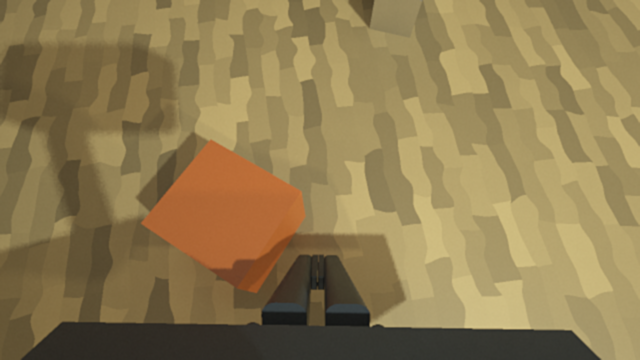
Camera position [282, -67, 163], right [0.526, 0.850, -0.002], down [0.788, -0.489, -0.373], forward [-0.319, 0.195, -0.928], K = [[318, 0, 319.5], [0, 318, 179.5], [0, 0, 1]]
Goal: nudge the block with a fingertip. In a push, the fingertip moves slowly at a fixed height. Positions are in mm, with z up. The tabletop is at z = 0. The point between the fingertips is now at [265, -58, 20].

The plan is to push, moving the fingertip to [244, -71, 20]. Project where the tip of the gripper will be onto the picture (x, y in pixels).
[268, 234]

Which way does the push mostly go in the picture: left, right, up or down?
left

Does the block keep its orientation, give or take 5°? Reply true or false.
true

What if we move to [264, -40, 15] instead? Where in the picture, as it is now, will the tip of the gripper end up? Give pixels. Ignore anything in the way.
[349, 239]

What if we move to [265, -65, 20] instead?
[305, 268]
